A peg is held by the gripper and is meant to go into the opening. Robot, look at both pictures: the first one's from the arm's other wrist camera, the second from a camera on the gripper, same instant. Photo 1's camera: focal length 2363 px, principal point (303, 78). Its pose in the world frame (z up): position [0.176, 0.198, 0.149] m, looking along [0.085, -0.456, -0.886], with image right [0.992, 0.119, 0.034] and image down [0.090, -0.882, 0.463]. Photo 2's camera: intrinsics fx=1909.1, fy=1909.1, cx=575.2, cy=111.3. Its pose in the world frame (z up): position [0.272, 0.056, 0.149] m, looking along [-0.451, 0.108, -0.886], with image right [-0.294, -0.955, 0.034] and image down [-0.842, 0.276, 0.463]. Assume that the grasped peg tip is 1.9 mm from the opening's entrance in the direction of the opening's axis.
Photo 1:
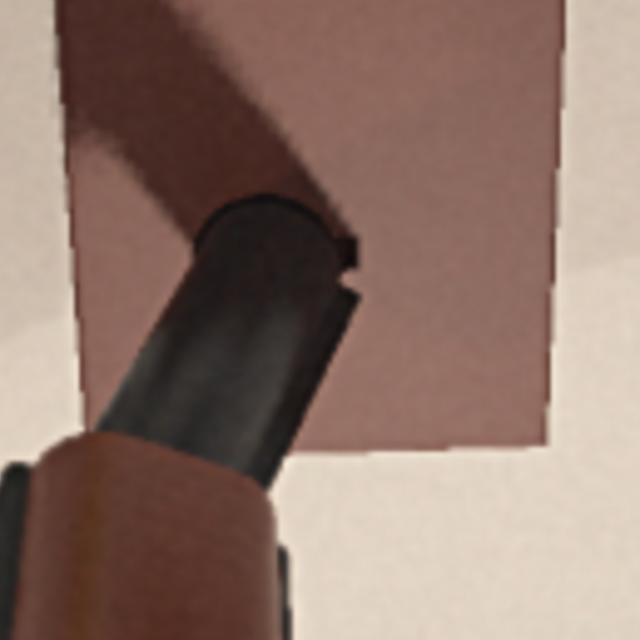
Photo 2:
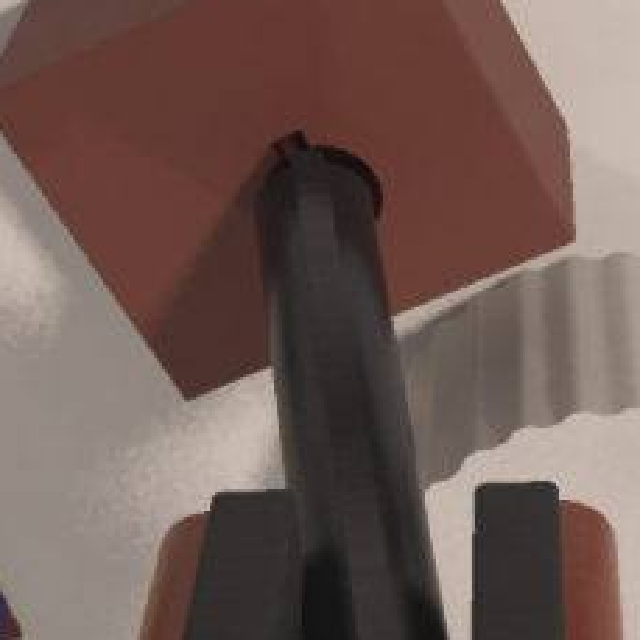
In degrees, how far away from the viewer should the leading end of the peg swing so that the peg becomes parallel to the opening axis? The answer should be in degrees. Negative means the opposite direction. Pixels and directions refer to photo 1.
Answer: 2

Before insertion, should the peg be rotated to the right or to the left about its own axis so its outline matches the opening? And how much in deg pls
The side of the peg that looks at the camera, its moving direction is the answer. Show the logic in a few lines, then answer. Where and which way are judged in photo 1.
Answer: Across its leading end, its midline runs from (200, 224) to (346, 302)
Matched to the opening, that would run from (195, 251) to (352, 275)
So it's rolled about 24° to the right
Answer: 24° left

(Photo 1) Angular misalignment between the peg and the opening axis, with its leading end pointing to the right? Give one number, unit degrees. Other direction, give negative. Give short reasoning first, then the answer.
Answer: Leading end at (273, 263)
20 mm back along its center line: (189, 418)
If it were straight, that would be at (279, 415)
The difference has a component of 90.7 px to the left
At about 14.21 px/mm, that's 90.7 / 14.21 = 6.4 mm
Its back end leans asin(6.4 / 20) = 19° that way, so its leading end points to the right
Answer: 19

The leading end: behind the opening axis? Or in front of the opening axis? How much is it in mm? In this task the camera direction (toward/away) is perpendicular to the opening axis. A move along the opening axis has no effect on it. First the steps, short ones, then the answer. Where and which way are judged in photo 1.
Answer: Photo 1: leading end at (273, 263), opening at (264, 256)
Photo 2: leading end at (312, 205), opening at (322, 198)
Let g be the gap along the axis, d the offset away from photo 1's camera, and s the offset to the right in photo 1
s ≈ 0.7 mm
In photo 1 it looks 0.6 mm out along the axis: 0.53 g + 0.85 d = 0.6
In photo 2 it looks 0.8 mm out along the axis: 0.51 g - 0.52 d - 0.69 s = 0.8
Solving: g = 2.0 mm, d = -0.5 mm
Answer: 0.5 mm in front
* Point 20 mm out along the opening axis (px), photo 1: (269, 405)
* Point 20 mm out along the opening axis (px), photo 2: (303, 315)
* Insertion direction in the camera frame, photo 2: [-0.03, -0.46, 0.89]
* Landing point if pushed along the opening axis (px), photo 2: (314, 195)
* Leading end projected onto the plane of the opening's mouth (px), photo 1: (272, 250)
